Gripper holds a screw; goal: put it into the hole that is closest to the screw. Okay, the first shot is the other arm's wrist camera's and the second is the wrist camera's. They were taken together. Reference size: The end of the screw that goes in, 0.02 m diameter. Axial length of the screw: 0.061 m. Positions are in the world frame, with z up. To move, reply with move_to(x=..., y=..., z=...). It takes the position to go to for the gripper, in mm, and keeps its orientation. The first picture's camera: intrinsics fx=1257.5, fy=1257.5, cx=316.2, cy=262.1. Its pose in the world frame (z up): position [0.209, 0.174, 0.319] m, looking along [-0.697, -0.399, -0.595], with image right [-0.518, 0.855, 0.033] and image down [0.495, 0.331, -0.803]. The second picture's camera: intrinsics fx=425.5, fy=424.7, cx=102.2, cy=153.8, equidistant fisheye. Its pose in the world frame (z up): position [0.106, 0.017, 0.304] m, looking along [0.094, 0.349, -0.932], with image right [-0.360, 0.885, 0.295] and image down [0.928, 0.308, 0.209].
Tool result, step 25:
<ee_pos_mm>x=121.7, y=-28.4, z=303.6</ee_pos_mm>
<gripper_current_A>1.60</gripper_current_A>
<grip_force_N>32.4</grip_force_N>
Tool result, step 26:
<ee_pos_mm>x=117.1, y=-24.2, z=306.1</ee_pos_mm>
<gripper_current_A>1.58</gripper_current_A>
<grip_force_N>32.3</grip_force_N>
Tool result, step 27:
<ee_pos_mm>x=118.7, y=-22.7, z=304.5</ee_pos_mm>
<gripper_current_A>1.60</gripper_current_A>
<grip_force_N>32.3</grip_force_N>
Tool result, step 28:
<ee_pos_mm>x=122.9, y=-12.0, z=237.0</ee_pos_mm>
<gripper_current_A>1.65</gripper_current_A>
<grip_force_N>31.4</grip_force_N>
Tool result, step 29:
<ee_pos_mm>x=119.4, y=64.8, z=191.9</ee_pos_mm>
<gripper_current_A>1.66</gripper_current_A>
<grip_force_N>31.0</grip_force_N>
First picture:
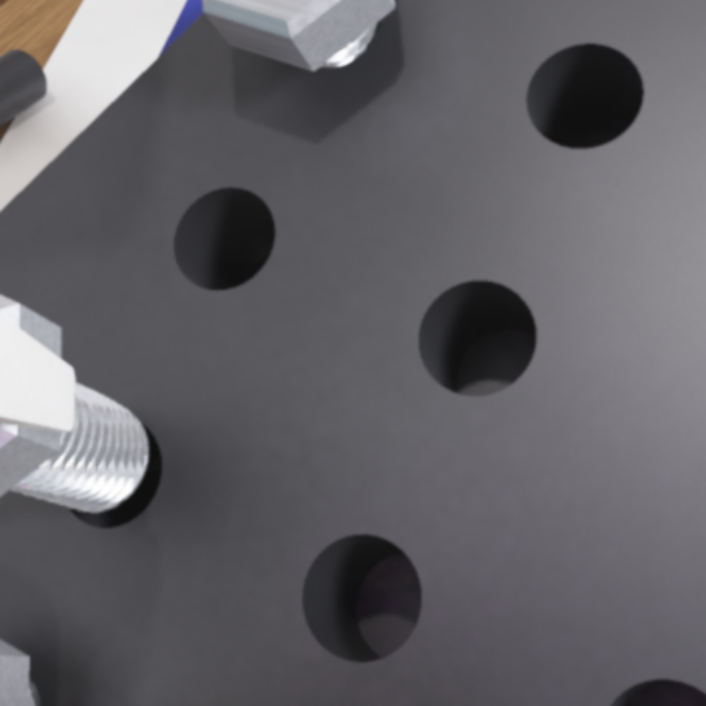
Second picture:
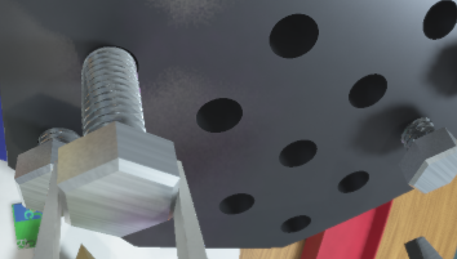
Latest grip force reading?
31.0 N
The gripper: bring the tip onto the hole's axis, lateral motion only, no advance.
move_to(x=120.6, y=66.7, z=190.9)
